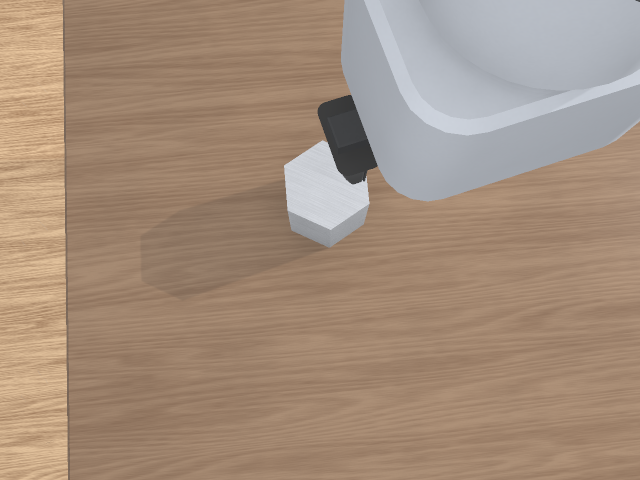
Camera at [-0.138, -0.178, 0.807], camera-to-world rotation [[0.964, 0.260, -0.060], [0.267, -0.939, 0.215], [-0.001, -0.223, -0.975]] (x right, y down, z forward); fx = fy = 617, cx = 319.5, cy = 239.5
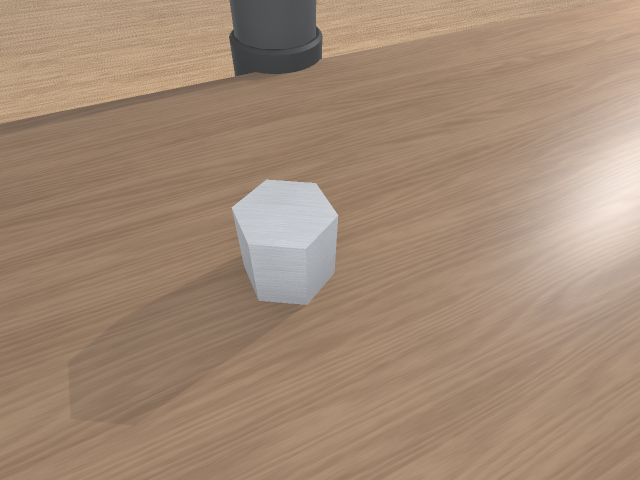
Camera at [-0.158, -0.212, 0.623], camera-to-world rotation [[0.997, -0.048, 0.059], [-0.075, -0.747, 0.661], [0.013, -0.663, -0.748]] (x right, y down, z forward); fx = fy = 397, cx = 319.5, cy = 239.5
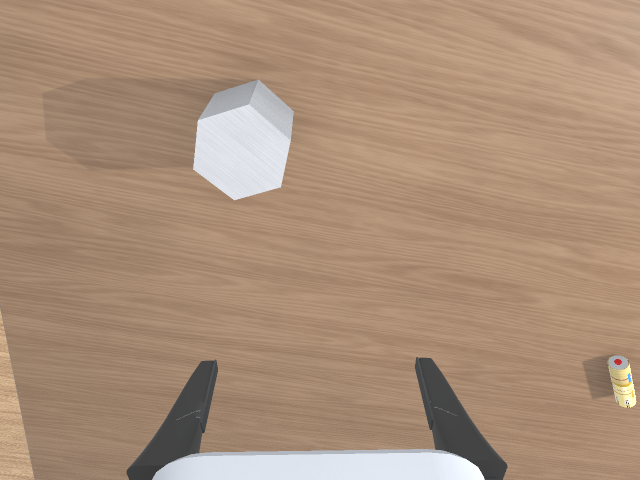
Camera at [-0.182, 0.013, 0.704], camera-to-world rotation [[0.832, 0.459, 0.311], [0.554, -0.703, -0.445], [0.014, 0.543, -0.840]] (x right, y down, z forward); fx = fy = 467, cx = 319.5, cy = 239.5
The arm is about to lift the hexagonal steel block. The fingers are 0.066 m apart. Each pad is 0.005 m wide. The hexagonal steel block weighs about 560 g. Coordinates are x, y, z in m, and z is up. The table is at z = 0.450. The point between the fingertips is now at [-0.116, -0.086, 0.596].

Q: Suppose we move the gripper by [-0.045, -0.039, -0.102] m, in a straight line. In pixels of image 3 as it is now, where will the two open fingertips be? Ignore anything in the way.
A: [139, 227] and [265, 225]

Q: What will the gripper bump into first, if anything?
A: Nothing

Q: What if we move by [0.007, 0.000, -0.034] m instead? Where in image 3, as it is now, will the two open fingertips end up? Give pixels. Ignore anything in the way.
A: [247, 305] and [412, 303]

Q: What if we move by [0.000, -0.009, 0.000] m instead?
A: [205, 379] and [398, 377]
